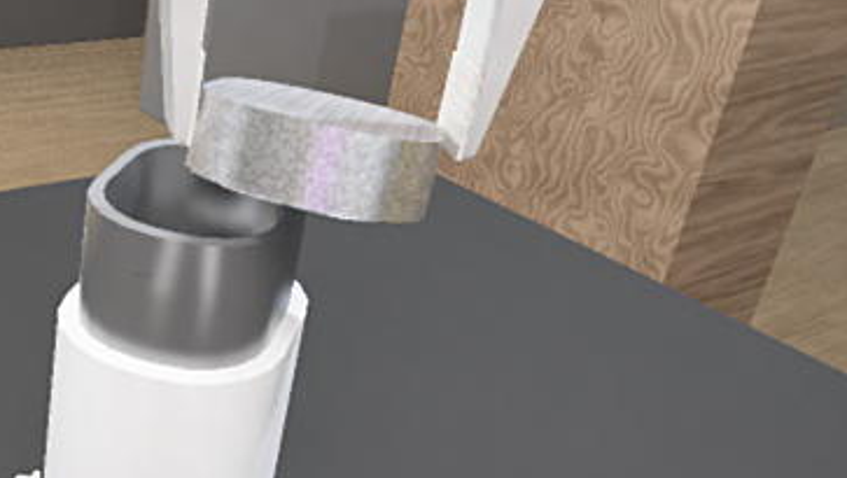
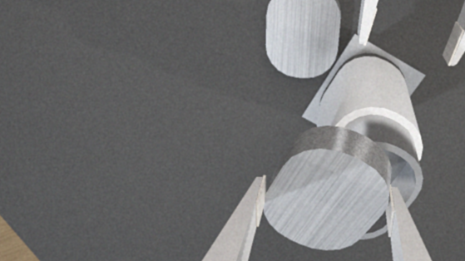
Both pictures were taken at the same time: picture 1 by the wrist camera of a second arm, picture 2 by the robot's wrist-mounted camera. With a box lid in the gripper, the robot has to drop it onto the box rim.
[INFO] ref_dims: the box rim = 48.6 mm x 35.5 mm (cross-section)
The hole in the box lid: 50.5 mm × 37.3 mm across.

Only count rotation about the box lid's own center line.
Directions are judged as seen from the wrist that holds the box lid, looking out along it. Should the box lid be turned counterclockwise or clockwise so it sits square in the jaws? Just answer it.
counterclockwise
